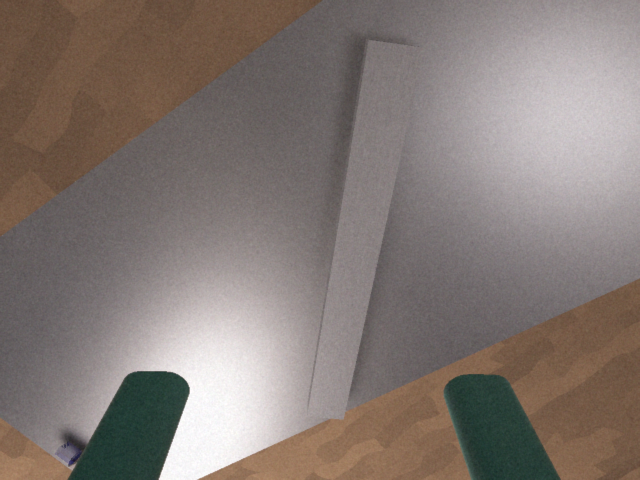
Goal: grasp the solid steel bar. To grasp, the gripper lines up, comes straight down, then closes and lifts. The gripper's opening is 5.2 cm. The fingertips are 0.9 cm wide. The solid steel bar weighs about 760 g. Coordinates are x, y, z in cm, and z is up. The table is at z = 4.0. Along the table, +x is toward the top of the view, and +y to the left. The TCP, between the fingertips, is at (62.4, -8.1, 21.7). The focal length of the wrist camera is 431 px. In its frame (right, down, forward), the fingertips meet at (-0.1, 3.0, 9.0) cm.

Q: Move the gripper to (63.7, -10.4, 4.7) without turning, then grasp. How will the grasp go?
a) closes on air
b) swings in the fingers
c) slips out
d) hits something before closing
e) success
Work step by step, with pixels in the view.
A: Open fingertips: (313, 135) and (408, 136)
Their height above the table: 0.7 cm
Way in: clear.
The fingers overlap it by 0.7 cm from their tips.
Width at the pads: 2.7 cm
Once gripped, the pads press on it about 5° from head-on.
Weight: about 760 g
Center of mass: (352, 265), 8.2 cm horizontally from the middle of where it's gripped
That's more twist than the pads can resist.
Answer: b

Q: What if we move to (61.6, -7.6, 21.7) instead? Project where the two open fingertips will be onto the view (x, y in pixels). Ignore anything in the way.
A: (175, 411) and (416, 413)

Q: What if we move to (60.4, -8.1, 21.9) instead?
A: (201, 451) and (432, 454)

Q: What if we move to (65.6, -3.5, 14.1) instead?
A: (103, 141) and (259, 143)
